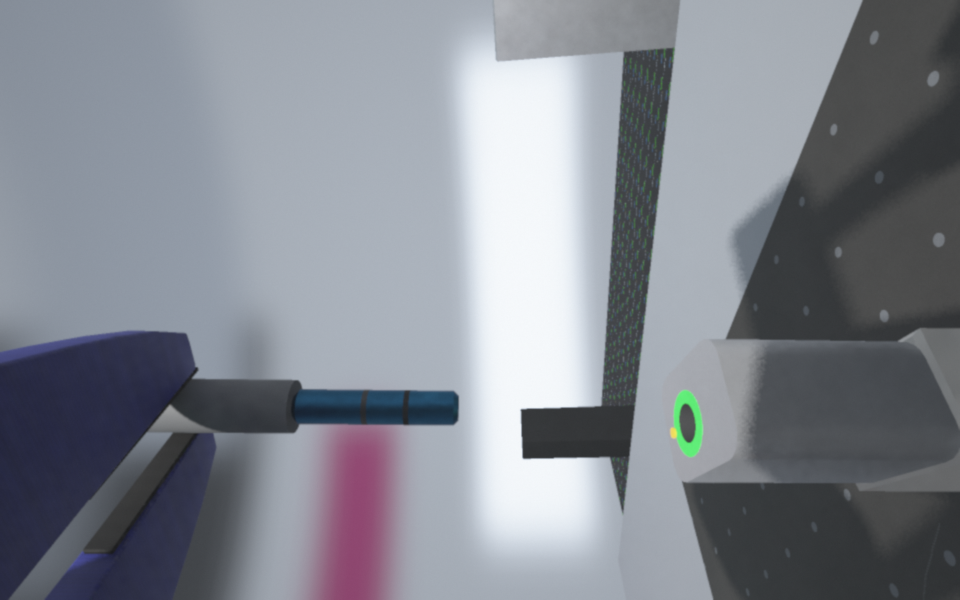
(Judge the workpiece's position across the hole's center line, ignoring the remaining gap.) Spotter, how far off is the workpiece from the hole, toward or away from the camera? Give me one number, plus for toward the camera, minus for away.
-2.9 mm
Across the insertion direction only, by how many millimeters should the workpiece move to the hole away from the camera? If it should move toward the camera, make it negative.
-2.9 mm
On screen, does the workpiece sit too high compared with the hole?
Yes
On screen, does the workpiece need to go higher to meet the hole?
No
